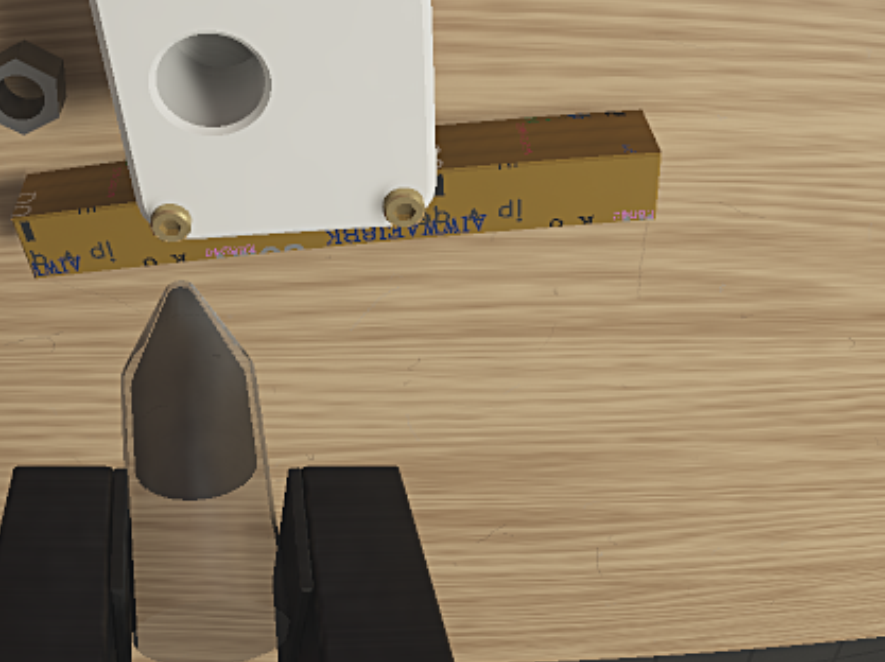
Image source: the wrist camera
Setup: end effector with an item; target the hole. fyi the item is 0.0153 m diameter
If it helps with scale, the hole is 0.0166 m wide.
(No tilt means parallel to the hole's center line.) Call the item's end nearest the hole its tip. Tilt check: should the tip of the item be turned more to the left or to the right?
right
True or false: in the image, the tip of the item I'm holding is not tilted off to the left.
False
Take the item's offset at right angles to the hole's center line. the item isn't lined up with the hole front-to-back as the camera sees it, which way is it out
back, away from the camera
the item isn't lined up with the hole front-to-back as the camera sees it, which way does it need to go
forward, toward the camera
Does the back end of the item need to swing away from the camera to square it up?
No
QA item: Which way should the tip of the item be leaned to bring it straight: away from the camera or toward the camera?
The tip should be leaned 4° away from the camera.
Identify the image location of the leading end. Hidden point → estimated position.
(180, 291)
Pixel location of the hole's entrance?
(209, 84)
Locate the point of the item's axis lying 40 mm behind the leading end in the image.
(207, 586)
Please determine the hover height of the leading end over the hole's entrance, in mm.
42.7 mm
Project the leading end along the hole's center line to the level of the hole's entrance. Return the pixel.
(207, 107)
